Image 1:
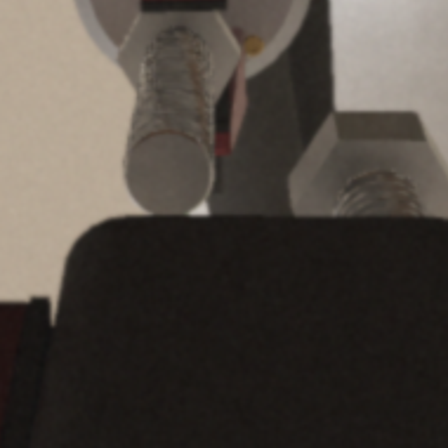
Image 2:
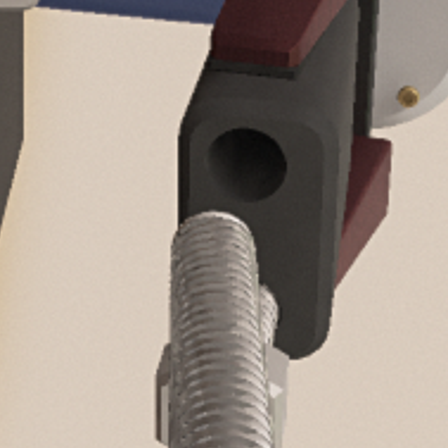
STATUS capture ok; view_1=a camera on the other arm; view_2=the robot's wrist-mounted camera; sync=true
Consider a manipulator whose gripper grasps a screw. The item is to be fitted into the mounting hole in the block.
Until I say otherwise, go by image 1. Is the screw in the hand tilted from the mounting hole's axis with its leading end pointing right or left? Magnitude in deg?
1° left

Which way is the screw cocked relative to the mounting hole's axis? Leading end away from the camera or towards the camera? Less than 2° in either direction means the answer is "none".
towards

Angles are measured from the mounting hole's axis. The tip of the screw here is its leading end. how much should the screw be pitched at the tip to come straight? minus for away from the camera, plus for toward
-9°

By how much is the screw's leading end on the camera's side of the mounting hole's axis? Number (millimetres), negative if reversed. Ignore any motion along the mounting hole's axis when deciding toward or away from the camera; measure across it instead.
1.5

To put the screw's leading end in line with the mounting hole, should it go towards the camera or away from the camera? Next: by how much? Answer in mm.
1.5 mm away
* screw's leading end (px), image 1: (167, 175)
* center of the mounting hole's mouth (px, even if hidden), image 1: (159, 297)
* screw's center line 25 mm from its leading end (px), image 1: (172, 122)
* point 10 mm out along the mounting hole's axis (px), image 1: (162, 250)
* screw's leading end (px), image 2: (212, 246)
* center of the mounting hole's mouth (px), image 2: (245, 165)
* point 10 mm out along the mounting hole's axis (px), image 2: (237, 194)
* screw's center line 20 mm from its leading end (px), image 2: (216, 324)
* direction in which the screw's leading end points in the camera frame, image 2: [-0.01, -0.39, 0.92]
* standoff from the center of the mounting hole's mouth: 26.0 mm
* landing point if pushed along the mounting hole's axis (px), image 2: (236, 165)
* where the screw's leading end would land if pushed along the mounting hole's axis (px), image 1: (161, 284)

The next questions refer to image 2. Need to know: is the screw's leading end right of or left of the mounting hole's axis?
left

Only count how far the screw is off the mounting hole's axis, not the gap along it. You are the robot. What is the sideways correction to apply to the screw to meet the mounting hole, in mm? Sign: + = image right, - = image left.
+1.5 mm
